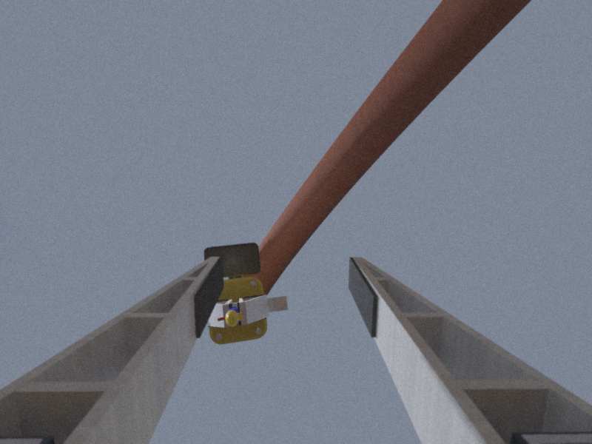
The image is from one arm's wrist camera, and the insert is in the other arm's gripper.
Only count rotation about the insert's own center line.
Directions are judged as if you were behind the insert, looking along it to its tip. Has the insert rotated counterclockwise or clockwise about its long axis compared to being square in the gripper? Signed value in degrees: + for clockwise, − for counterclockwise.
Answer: 5
